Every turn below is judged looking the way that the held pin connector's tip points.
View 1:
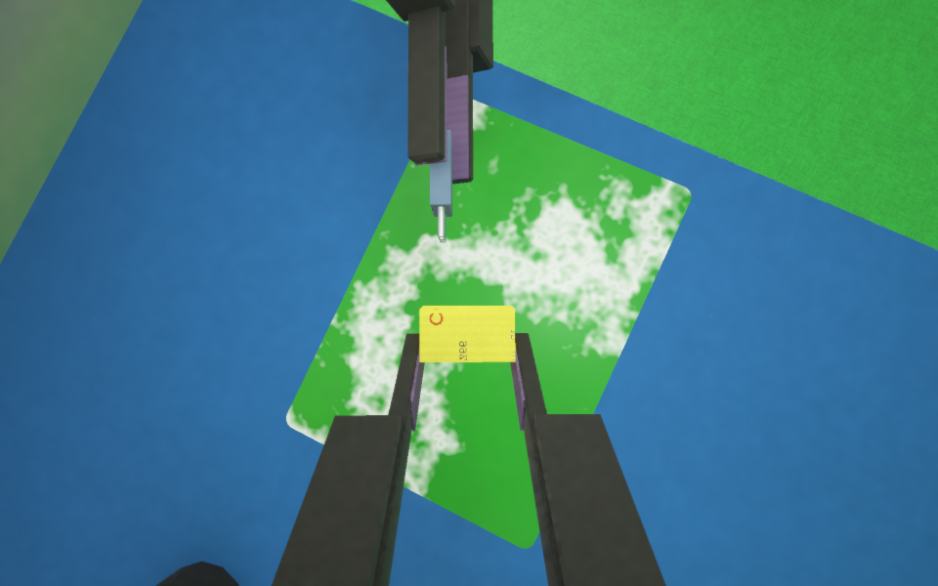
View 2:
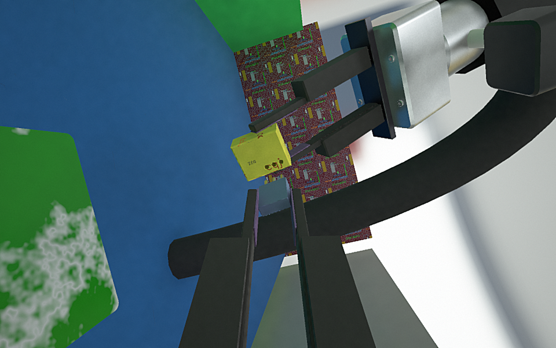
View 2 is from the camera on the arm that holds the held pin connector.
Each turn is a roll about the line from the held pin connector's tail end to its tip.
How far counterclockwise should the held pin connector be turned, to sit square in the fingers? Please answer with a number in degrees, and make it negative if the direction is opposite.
-21
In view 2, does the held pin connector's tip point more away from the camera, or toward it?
Away
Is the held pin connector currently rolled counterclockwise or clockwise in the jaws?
Counterclockwise
